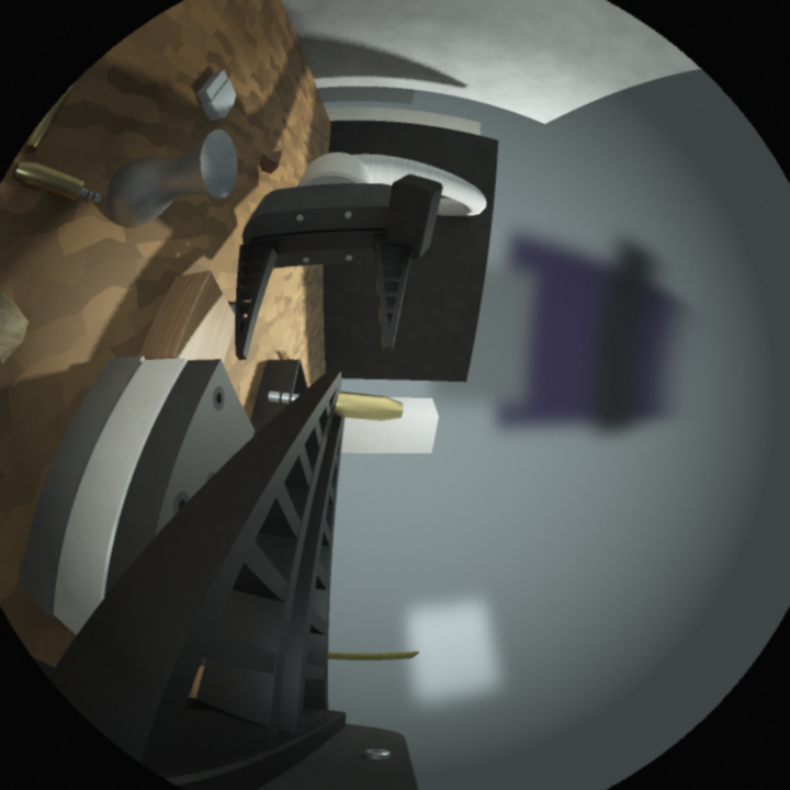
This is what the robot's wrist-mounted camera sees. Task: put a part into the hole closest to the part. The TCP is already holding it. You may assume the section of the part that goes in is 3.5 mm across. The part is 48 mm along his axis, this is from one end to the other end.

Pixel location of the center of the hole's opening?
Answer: [218, 398]
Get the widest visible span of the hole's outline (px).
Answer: 11 px
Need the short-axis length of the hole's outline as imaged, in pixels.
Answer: 5 px
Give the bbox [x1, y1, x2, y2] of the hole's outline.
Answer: [216, 392, 221, 404]
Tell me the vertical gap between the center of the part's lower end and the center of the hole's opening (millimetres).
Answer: 19 mm
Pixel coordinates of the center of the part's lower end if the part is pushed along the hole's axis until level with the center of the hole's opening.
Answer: [223, 394]
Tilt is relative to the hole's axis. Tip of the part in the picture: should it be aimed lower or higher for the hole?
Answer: lower
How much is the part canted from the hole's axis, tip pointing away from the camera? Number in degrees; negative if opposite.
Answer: -7
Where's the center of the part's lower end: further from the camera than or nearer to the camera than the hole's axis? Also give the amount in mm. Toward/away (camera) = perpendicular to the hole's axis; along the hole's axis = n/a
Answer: further, 3 mm
